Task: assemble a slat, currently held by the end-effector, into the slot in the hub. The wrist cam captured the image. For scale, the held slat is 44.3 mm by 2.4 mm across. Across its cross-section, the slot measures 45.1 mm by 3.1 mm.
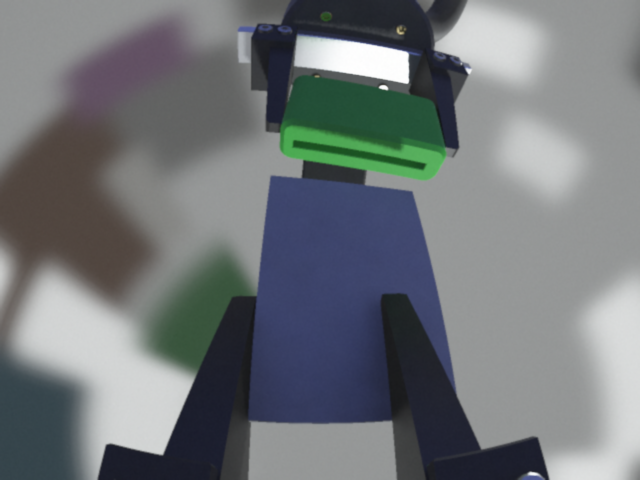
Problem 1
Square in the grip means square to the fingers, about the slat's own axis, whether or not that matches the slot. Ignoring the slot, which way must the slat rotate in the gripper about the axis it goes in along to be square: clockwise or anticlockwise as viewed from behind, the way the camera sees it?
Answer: anticlockwise
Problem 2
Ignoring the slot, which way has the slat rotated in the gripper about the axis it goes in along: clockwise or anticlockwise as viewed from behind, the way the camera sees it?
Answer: clockwise
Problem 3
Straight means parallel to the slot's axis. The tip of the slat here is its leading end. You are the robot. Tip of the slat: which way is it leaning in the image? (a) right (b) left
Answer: b
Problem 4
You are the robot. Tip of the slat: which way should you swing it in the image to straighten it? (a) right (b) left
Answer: a
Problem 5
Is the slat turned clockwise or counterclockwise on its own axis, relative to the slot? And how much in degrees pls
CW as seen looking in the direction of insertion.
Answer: 1° clockwise
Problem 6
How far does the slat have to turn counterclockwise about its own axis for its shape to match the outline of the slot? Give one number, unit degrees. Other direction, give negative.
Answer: 1
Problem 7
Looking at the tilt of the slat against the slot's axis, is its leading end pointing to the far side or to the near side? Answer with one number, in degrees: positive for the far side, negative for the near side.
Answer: 6
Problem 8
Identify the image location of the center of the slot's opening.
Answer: (360, 154)
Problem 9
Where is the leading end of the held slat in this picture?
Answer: (343, 185)
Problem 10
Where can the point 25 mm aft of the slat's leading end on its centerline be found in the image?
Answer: (349, 252)
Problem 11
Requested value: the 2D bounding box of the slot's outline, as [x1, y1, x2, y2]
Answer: [292, 140, 426, 170]
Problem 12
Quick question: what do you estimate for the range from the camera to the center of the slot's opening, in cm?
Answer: 11.1 cm
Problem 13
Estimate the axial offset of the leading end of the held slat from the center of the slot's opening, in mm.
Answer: 13.6
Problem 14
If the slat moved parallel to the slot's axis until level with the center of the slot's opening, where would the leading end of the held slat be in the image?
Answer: (345, 154)
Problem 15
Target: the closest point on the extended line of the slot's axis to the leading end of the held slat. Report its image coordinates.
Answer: (360, 185)
